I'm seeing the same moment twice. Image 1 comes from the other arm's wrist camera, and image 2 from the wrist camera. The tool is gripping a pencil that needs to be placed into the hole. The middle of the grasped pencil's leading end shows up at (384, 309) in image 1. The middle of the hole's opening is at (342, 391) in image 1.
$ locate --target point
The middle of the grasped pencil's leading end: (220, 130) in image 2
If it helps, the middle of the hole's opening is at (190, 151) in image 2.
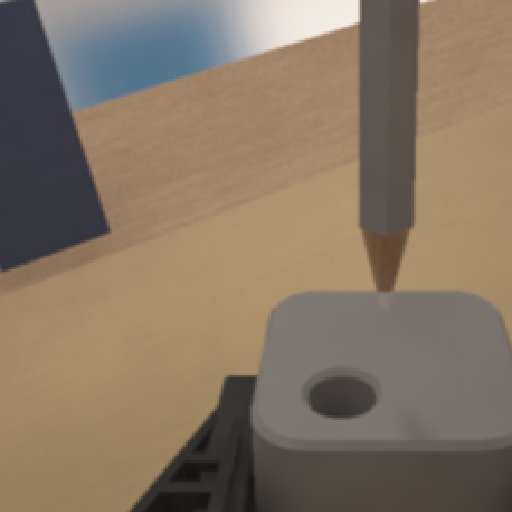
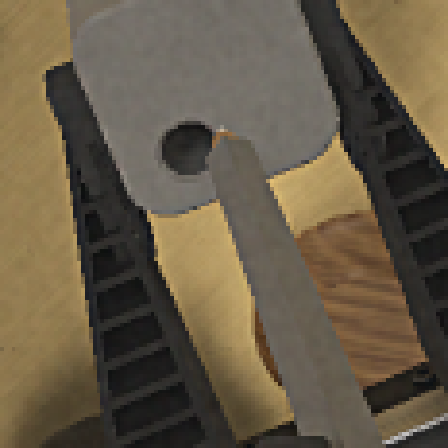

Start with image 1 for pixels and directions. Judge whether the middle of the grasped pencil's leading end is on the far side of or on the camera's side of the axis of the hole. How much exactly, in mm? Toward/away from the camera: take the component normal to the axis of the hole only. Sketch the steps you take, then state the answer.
Image 1: leading end at (384, 309), hole at (342, 391)
Image 2: leading end at (220, 130), hole at (190, 151)
Let g be the gap along the axis, d the offset away from image 1's camera, and s the offset to the right in image 1
s ≈ 5.1 mm
In image 1 it looks 9.4 mm out along the axis: 0.8 g + 0.6 d - 0.02 s = 9.4
In image 2 it looks -1.5 mm out along the axis: 0.37 g - 0.93 d - 0.06 s = -1.5
Solving: g = 8.4 mm, d = 4.6 mm
So: Far side, 4.6 mm
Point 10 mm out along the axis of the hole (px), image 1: (341, 318)
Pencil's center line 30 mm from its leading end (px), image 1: (387, 71)
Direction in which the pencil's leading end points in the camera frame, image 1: [0.00, 0.95, 0.31]
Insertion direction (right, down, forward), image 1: [0.00, 0.95, 0.31]
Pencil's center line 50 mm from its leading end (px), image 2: (284, 293)
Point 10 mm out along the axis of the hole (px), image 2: (198, 177)
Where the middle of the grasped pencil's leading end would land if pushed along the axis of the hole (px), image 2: (212, 110)
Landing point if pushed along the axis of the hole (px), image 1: (383, 368)

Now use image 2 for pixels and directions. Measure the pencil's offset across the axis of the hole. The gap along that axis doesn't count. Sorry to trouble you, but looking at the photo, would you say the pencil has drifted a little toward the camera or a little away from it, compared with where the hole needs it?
toward

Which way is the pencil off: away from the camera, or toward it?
toward
